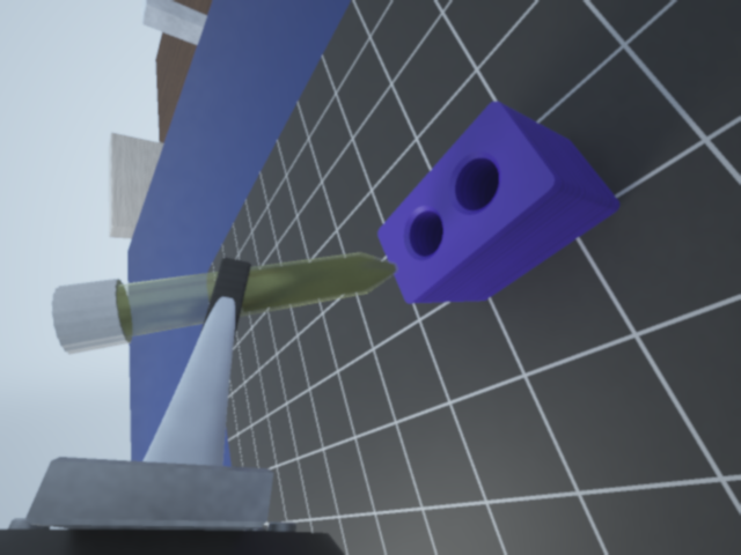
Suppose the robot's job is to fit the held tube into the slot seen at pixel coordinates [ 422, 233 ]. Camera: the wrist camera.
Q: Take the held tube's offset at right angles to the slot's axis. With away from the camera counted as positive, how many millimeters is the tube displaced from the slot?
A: 1.5 mm
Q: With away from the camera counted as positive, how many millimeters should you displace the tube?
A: -1.5 mm
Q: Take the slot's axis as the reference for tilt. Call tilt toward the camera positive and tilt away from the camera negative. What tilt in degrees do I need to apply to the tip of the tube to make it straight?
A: -14°
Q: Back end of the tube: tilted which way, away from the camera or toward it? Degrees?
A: Away from the camera, 14°
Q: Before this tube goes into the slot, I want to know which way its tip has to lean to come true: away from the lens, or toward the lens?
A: Away from the lens
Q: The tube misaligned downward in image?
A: Yes
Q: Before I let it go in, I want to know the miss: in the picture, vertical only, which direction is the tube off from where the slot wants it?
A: Down
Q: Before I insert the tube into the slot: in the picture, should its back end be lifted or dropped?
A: Lifted
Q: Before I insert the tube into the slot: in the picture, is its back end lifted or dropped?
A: Dropped
